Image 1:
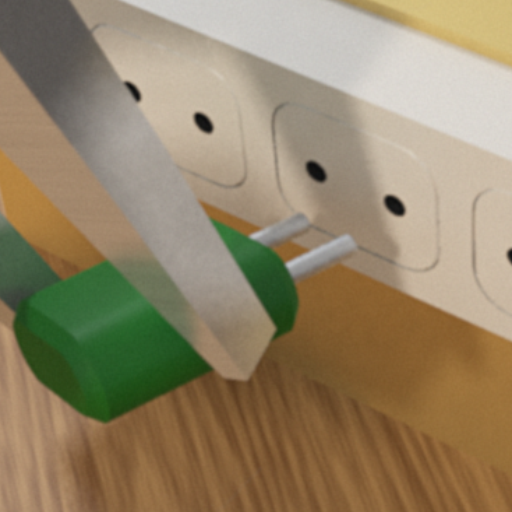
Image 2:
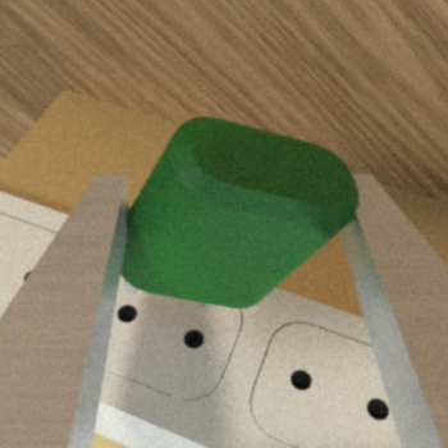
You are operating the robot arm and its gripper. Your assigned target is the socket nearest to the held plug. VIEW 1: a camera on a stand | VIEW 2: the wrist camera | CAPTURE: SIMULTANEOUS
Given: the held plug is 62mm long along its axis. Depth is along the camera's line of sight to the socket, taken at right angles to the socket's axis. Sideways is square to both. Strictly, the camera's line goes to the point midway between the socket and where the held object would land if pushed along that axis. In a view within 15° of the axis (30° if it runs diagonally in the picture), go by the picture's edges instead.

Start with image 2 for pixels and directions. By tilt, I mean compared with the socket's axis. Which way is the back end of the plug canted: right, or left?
It's canted right.
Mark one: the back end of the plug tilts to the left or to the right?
right
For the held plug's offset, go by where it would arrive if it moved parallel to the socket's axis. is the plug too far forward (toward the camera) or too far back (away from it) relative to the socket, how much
too far back, 4 mm
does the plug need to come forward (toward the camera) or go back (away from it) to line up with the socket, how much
forward, 4 mm
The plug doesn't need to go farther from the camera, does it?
No, it doesn't.
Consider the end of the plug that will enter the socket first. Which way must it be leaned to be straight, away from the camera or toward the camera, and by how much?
Toward the camera, 10°
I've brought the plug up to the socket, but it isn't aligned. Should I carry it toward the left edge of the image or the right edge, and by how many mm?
The left edge, 2 mm
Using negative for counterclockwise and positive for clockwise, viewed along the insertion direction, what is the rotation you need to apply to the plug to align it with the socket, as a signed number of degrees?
+22°
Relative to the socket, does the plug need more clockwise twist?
Yes.
